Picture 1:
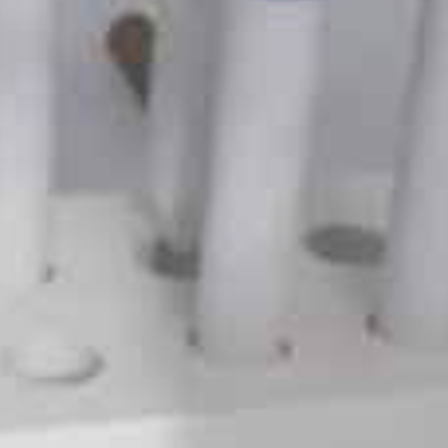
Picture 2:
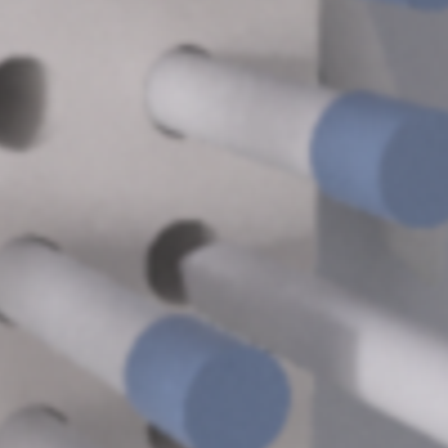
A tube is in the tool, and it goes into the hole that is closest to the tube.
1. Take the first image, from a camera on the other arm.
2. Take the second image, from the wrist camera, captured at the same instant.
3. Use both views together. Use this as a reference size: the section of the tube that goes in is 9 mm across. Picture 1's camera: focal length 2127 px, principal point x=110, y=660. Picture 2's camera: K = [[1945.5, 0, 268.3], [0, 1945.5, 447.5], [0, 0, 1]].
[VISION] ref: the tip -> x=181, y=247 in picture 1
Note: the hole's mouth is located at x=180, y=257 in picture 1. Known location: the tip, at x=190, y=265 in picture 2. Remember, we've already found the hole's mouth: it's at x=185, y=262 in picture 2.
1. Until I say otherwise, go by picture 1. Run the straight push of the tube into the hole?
Yes. It's lined up and straight, so slide it straight in.
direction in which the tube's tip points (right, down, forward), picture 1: [-0.06, 0.80, 0.60]
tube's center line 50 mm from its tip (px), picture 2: x=431, y=381
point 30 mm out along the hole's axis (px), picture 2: x=317, y=326
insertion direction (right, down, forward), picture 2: [-0.48, -0.29, 0.83]
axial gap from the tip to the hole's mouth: 1 mm
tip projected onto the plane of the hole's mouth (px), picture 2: x=185, y=263
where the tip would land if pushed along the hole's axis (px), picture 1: x=180, y=257
